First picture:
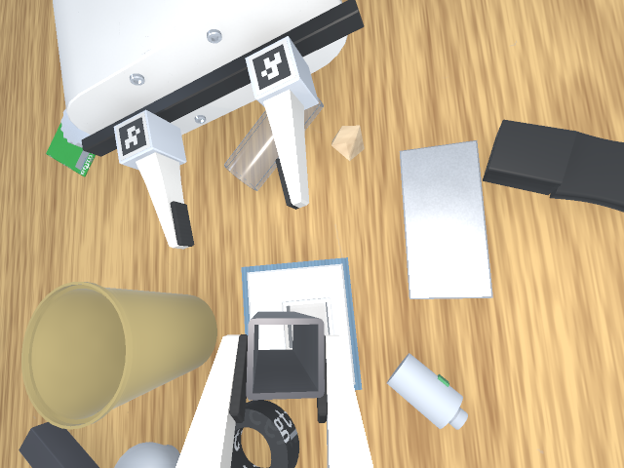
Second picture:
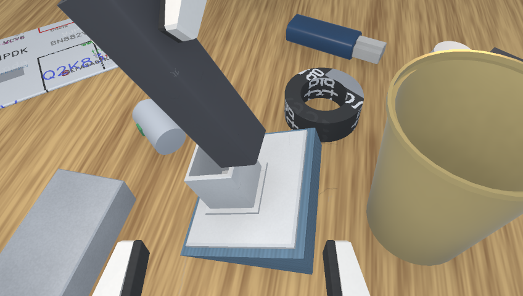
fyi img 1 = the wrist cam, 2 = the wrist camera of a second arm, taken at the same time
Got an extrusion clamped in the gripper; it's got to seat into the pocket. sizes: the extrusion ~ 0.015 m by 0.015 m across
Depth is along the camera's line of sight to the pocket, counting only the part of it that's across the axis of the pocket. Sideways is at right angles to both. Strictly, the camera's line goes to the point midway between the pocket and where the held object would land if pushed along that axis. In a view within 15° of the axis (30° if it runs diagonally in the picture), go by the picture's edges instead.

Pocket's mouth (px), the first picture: [308, 325]
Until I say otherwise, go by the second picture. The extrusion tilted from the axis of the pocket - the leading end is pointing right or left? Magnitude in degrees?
6° right
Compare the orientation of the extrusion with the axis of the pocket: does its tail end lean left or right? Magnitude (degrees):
6° left
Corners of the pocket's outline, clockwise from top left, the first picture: [286, 305], [326, 302], [330, 344], [289, 348]
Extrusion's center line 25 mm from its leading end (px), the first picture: [278, 338]
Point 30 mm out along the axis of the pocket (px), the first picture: [306, 332]
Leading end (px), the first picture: [275, 332]
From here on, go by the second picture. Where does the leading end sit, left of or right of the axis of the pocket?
Right
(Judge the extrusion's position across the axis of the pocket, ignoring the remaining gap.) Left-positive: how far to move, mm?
10.3 mm
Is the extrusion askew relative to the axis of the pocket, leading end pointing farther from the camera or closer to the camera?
Closer
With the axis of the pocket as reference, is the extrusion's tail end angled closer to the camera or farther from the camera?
Farther
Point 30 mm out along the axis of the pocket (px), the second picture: [168, 98]
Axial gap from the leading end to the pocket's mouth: 1.6 mm
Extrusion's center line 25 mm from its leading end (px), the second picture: [200, 99]
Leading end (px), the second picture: [242, 148]
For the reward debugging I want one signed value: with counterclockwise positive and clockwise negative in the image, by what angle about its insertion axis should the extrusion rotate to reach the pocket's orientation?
5°
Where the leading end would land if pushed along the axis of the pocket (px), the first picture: [276, 331]
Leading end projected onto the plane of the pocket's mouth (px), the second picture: [244, 150]
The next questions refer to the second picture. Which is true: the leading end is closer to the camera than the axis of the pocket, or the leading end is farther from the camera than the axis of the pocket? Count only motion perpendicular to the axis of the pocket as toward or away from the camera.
Closer
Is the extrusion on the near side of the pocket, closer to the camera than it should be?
Yes
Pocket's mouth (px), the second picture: [212, 156]
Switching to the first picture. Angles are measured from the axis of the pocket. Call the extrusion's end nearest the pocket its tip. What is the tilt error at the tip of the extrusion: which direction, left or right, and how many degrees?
Left, 8°
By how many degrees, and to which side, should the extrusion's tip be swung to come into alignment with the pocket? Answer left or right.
8 degrees, right
